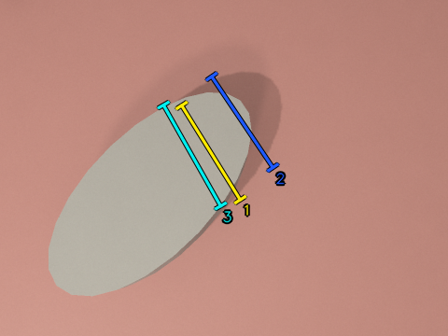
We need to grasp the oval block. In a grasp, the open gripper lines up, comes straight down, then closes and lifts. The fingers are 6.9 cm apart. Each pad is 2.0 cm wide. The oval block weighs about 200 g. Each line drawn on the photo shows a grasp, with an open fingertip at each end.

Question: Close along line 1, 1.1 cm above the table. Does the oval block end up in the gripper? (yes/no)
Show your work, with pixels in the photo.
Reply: Open fingertips: [181, 105] and [240, 199]
Way in: clear.
The fingers overlap it by 1.9 cm from their tips.
Width at the pads: 6.3 cm
Once gripped, the pads press on it about 15° from head-on.
Weight: about 200 g
Center of mass: [158, 191], 3.9 cm horizontally from the middle of where it's gripped
The pads can hold that.
Answer: yes
